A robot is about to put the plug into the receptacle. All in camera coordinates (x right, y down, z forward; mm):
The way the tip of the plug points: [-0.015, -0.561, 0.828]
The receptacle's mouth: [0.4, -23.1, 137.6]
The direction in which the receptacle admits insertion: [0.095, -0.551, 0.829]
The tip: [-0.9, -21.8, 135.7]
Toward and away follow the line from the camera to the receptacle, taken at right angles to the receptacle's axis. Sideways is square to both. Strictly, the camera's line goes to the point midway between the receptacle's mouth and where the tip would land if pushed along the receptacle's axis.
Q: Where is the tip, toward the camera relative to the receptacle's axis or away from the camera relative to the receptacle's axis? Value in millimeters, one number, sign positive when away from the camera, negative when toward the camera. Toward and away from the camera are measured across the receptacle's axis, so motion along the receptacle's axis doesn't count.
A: +0.3
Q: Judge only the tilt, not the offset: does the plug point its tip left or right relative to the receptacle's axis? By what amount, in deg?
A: left, 6.3°
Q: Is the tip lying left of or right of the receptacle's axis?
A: left
